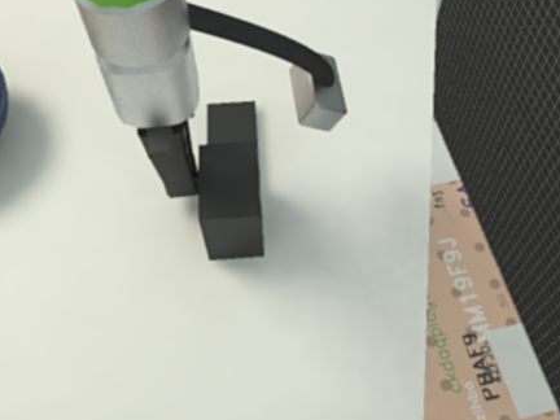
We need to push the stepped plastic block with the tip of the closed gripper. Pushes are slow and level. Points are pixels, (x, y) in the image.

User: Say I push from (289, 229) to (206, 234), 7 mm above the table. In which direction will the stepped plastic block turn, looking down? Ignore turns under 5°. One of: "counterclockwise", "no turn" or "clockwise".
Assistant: clockwise
